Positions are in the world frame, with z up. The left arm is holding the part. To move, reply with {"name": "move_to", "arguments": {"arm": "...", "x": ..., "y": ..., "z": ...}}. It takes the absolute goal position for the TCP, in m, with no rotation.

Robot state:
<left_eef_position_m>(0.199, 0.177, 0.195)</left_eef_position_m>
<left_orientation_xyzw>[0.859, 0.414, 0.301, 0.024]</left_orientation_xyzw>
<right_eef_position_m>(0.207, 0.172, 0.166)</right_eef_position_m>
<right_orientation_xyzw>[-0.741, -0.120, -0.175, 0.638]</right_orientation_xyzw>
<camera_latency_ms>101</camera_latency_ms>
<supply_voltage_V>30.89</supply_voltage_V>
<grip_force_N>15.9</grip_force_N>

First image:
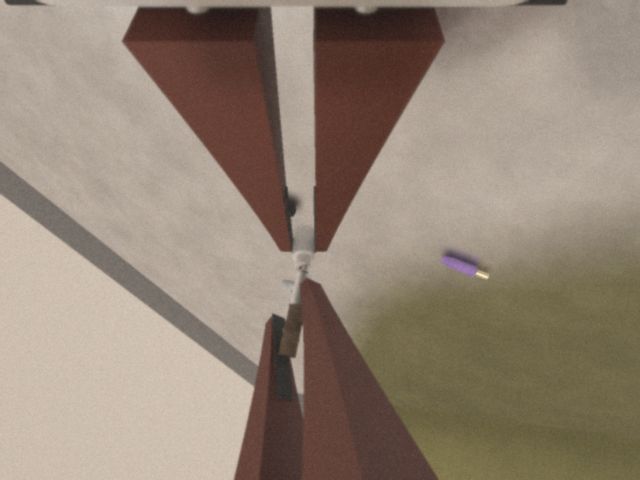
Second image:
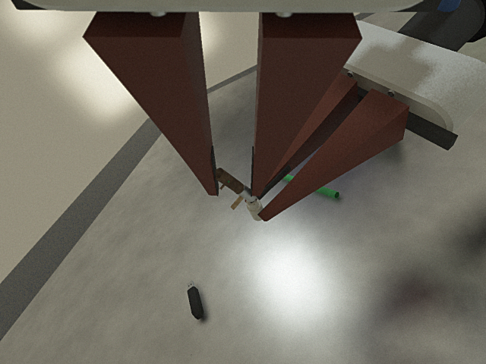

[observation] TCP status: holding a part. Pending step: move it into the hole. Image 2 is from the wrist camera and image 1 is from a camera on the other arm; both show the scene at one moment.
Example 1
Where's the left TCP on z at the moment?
0.195 m
